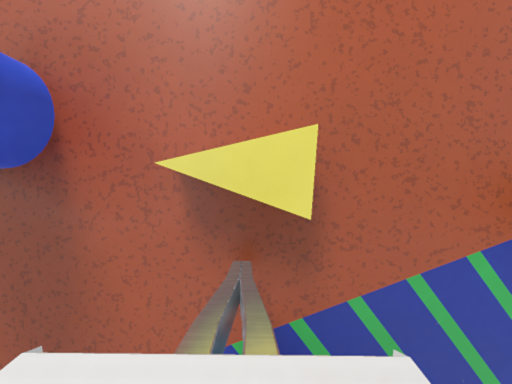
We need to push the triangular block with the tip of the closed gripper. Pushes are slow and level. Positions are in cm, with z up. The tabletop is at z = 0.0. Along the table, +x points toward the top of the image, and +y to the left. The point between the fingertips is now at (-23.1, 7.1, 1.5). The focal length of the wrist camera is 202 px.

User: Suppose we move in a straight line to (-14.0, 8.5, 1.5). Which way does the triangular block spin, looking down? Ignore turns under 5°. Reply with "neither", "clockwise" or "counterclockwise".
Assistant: clockwise

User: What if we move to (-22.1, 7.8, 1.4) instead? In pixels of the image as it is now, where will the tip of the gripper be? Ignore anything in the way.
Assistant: (232, 258)

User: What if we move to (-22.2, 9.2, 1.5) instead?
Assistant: (212, 260)
